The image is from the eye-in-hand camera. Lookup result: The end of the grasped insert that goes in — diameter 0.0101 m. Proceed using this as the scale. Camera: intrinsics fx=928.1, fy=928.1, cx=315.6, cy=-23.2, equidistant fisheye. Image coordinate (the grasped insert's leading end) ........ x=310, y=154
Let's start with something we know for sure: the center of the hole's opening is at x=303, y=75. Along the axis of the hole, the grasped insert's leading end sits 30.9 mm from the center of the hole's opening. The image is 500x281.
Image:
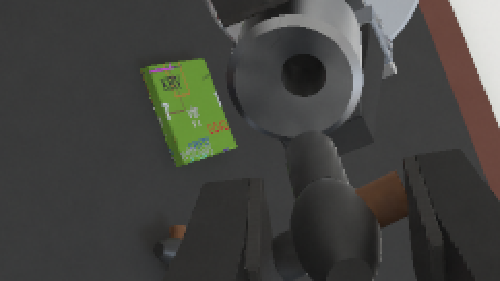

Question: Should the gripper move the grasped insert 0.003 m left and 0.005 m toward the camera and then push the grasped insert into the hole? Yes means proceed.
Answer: No. Swing the grasped insert's rear end 9.2° left and 2.1° away from the camera, pivoting on its tip. Then make that move, and slide it straight in.

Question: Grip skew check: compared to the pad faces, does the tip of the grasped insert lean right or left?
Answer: Left
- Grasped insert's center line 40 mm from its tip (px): x=342, y=255
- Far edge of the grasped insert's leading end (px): x=307, y=176
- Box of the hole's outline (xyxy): [280, 53, 326, 96]
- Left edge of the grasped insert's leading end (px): x=286, y=153
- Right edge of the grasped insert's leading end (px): x=334, y=155
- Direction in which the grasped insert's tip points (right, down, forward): [-0.13, -0.22, 0.97]
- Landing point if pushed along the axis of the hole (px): x=315, y=96
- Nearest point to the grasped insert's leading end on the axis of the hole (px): x=296, y=130
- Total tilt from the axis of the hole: 9.4°
